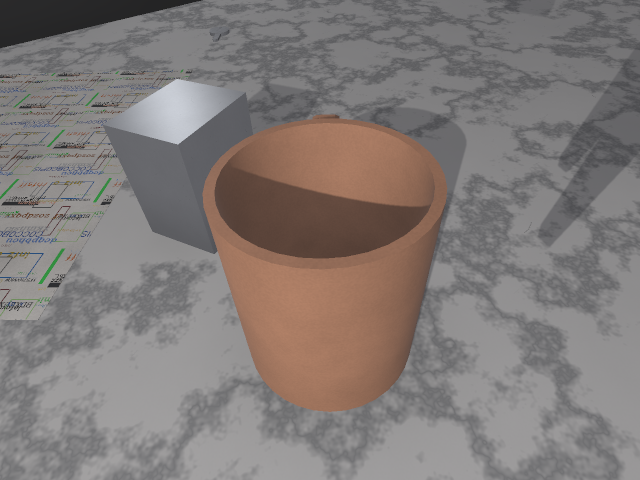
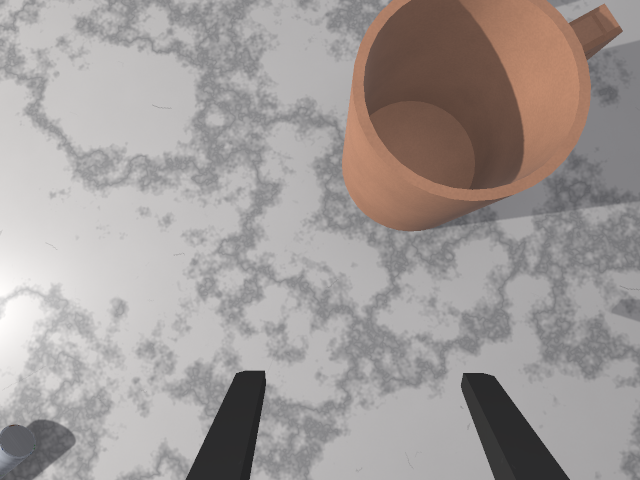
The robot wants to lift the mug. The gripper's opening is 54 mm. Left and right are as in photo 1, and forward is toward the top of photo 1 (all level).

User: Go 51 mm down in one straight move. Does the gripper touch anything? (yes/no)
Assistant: no
